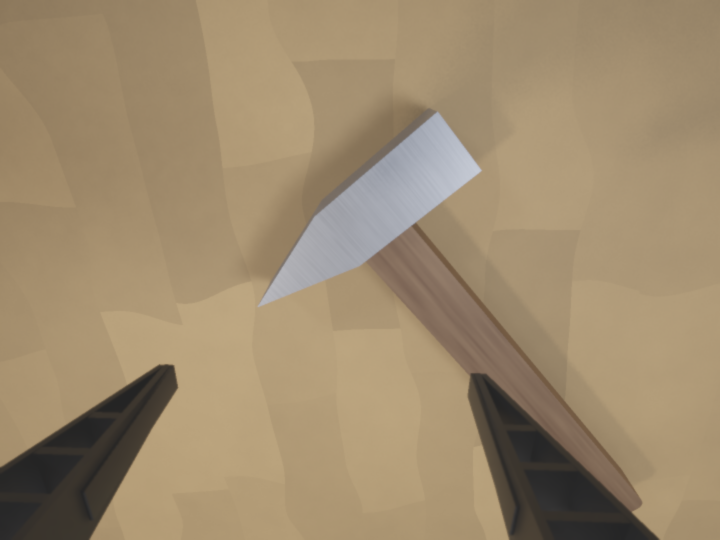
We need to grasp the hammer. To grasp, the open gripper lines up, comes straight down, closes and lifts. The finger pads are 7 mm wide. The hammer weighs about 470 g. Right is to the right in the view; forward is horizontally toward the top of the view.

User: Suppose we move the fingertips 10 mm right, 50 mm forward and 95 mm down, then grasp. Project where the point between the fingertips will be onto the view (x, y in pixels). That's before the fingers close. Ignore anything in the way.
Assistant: [368, 120]

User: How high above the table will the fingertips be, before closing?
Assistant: 7 mm

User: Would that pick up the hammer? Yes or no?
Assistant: No
